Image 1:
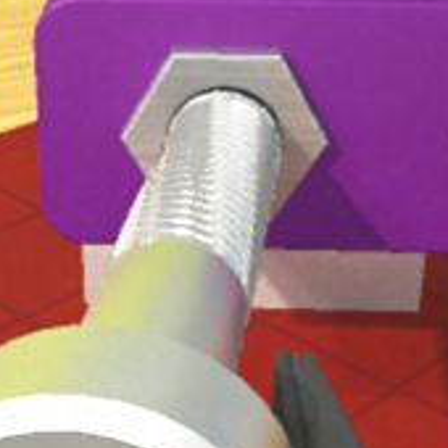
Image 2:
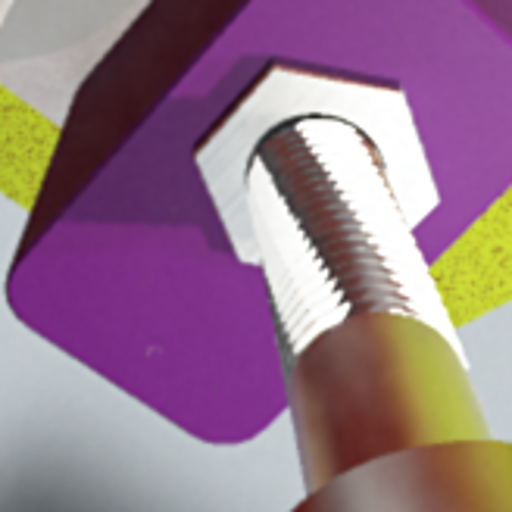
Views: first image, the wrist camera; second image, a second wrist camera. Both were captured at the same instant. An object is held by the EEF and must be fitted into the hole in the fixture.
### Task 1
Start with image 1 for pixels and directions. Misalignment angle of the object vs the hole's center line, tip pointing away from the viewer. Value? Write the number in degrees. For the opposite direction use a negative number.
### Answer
+3

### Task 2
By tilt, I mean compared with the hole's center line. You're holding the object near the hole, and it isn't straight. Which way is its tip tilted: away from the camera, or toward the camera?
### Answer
away

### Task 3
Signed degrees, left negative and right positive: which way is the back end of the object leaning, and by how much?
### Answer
-6°

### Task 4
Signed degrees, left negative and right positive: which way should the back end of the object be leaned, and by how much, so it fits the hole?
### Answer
+6°
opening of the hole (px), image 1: (224, 142)
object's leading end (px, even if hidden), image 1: (224, 146)
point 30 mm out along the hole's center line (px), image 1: (222, 246)
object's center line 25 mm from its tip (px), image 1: (200, 218)
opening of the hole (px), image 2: (317, 180)
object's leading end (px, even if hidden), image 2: (317, 183)
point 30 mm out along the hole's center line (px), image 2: (317, 308)
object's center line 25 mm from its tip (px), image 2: (345, 279)
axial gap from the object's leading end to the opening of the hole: 1.0 mm
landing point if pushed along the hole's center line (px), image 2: (317, 179)
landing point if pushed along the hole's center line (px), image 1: (224, 142)

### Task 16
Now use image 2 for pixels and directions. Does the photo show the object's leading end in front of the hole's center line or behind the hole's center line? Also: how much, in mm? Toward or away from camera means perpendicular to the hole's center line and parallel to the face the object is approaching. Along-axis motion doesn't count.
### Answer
0.0 mm
